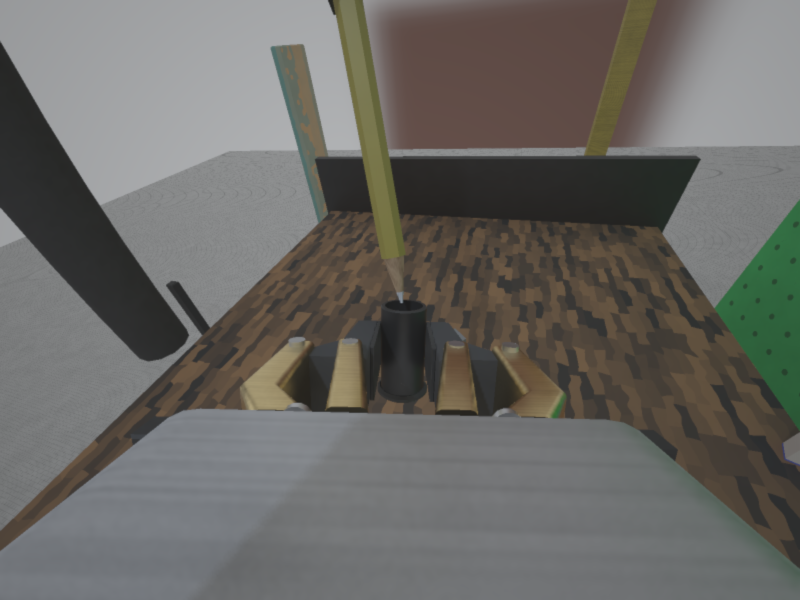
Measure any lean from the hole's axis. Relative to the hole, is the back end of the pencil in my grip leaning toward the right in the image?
No
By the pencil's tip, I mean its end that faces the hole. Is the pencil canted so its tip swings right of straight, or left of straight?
Right
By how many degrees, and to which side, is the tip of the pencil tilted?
11° to the right
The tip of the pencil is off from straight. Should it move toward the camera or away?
away
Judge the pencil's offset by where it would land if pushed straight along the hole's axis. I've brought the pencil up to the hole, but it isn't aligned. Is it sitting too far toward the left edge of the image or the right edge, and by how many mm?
The left edge, 0.8 mm
